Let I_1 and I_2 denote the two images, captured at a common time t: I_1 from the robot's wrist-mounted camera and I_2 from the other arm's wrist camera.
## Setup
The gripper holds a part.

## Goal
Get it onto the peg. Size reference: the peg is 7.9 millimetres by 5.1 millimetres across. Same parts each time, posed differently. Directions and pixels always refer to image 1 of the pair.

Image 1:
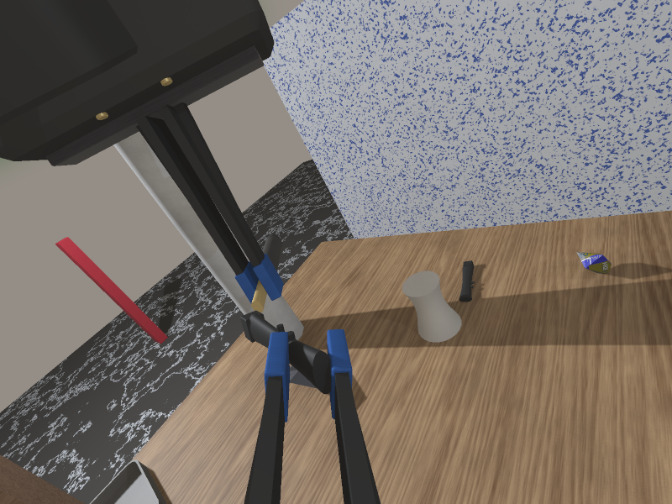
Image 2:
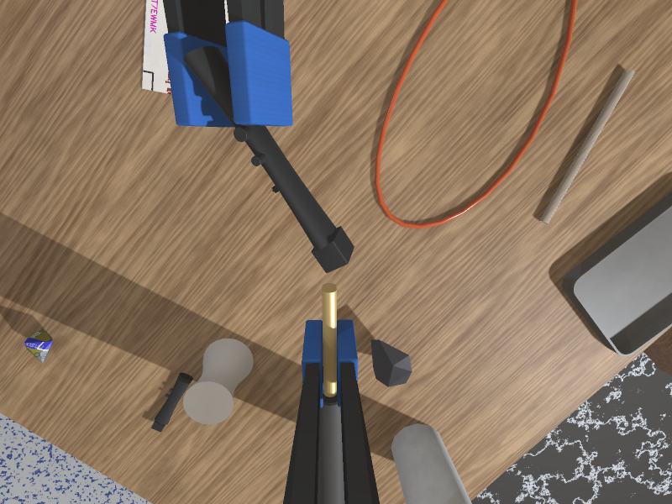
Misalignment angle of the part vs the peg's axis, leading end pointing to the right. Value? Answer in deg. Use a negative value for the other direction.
-22
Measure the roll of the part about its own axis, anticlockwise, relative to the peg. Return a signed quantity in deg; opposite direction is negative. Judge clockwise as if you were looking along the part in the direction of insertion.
-17
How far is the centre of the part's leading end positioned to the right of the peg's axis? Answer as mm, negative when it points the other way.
-1
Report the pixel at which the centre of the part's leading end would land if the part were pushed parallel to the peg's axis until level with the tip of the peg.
(253, 315)

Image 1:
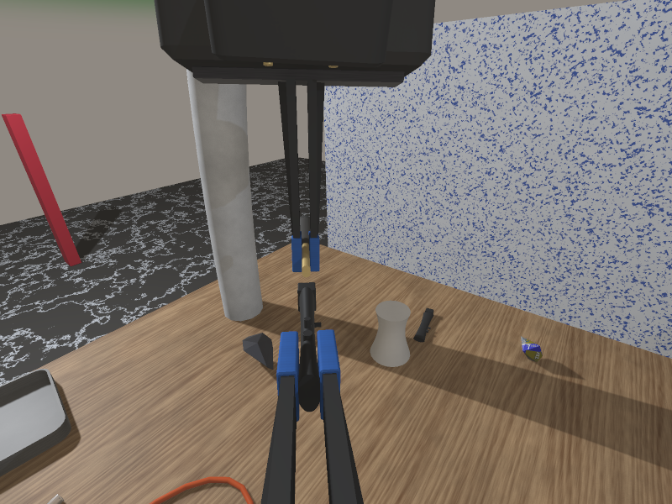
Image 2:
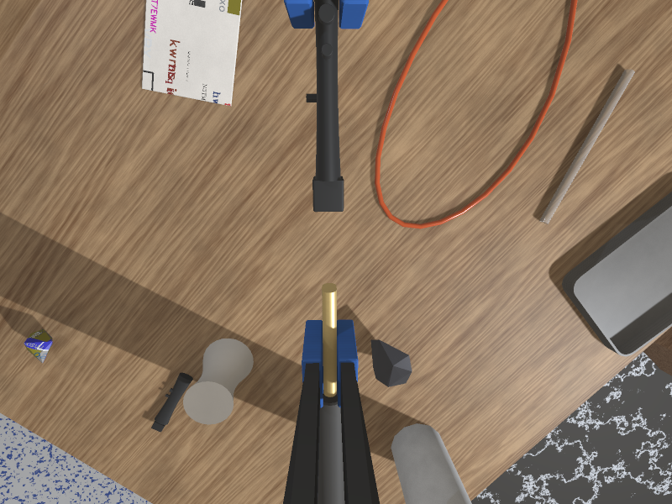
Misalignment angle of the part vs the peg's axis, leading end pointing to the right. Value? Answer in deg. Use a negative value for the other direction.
0
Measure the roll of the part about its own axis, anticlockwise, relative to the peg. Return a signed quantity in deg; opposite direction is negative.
0
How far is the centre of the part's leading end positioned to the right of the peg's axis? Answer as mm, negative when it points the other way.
0
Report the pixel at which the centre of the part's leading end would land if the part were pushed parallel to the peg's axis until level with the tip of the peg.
(306, 271)

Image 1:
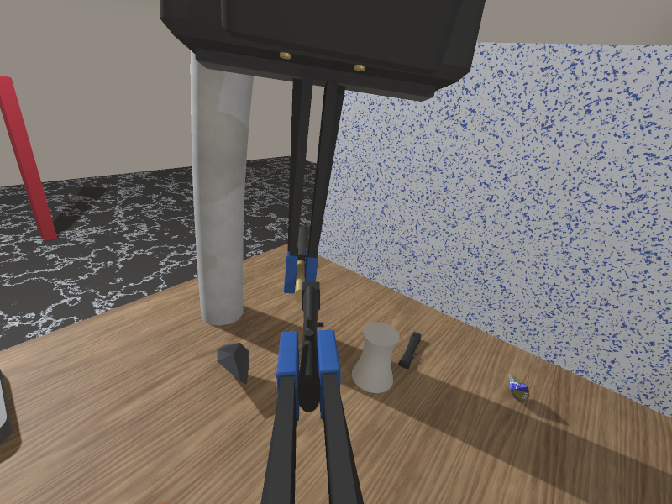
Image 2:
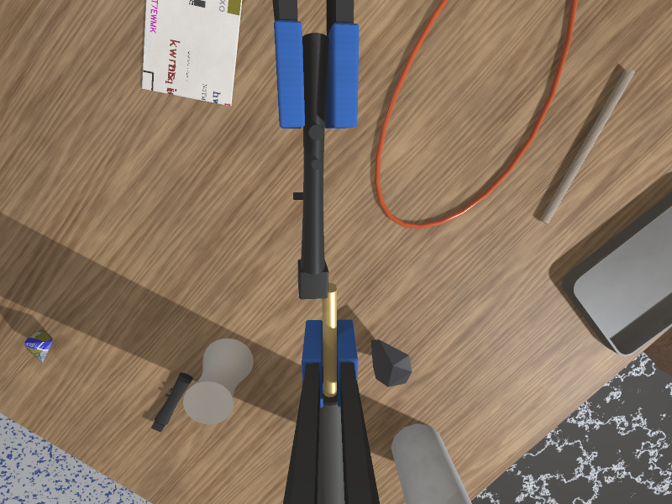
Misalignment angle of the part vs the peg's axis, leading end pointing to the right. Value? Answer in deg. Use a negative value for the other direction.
2
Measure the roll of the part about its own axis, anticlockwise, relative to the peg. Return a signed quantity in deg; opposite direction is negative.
7
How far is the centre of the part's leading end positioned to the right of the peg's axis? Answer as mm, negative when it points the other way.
6
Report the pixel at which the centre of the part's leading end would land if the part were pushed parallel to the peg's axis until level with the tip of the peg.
(311, 291)

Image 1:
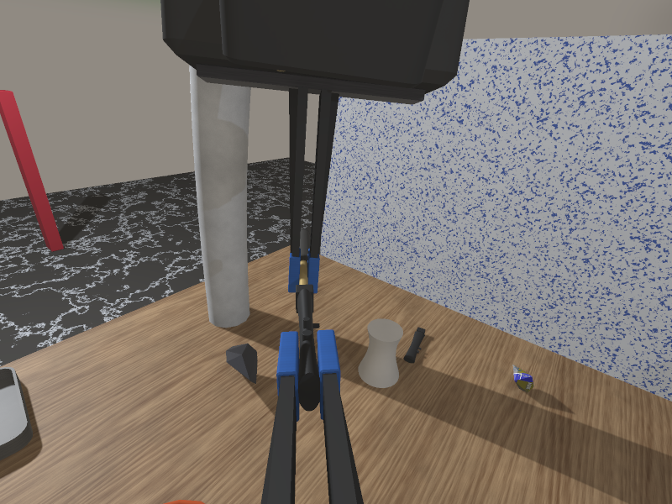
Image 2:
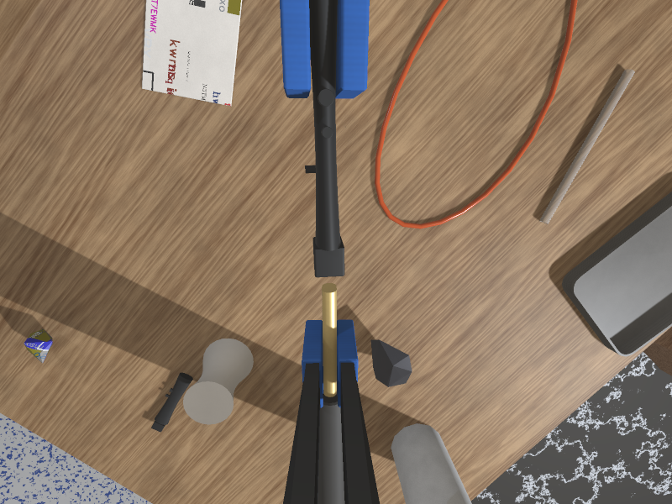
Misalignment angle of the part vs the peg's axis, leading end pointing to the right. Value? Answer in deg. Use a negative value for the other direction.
-1
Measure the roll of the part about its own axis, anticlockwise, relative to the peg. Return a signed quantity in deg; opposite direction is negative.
4
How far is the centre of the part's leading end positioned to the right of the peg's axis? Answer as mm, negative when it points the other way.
0
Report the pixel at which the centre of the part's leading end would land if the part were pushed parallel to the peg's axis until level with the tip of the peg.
(304, 287)

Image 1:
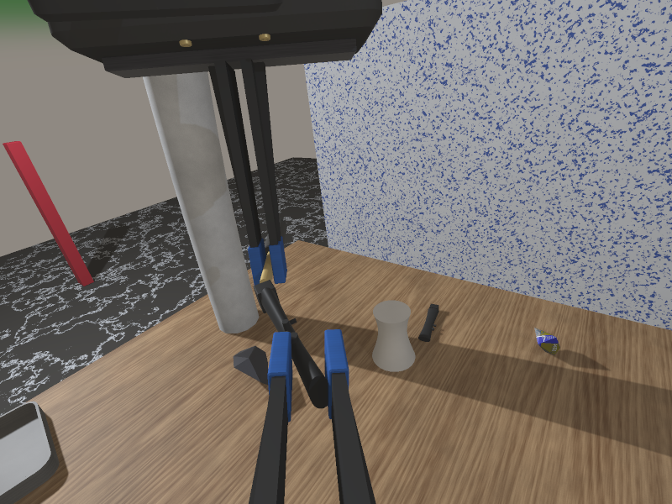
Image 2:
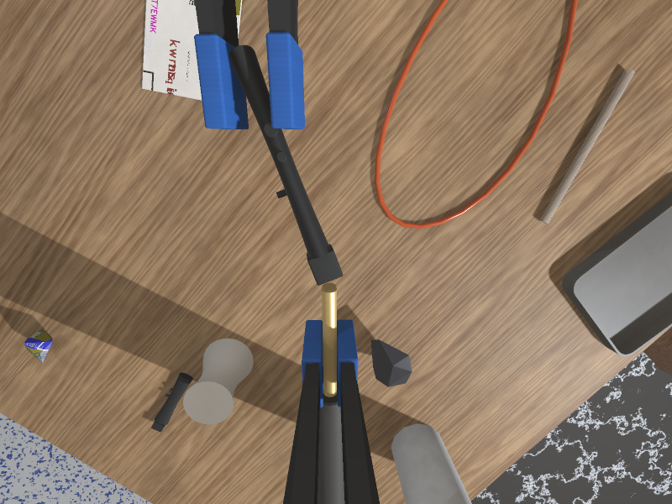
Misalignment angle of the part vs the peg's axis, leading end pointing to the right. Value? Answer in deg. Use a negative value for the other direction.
-21
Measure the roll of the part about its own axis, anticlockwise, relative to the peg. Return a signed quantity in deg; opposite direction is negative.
6
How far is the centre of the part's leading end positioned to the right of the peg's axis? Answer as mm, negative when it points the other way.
1
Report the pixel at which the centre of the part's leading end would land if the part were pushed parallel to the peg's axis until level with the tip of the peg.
(265, 289)
